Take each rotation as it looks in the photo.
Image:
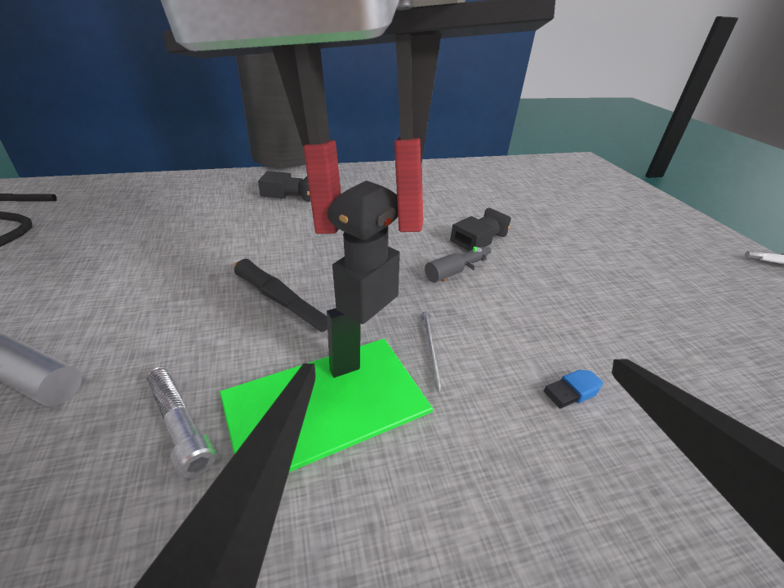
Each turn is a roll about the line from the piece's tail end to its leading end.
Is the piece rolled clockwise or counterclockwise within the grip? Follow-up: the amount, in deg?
32 deg clockwise
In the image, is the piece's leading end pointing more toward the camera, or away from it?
Away
